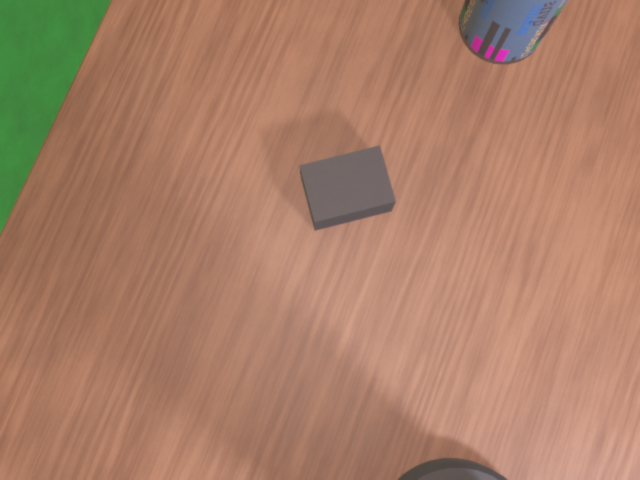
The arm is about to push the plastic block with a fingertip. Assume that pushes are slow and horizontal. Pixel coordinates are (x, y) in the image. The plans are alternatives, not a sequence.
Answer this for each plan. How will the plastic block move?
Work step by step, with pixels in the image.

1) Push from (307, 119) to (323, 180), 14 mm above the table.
Center of mass: (346, 188)
Looking along the push, its line passes 12 mm right of the center of mass.
Pushing on the right turns it counterclockwise.
Answer: It slides, and turns counterclockwise by about 45° (seen from above).

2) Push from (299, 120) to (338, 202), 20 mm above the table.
Center of mass: (346, 188)
Looking along the push, its line passes 9 mm right of the center of mass.
Pushing on the right turns it counterclockwise.
Answer: It slides, and turns counterclockwise by about 60° (seen from above).
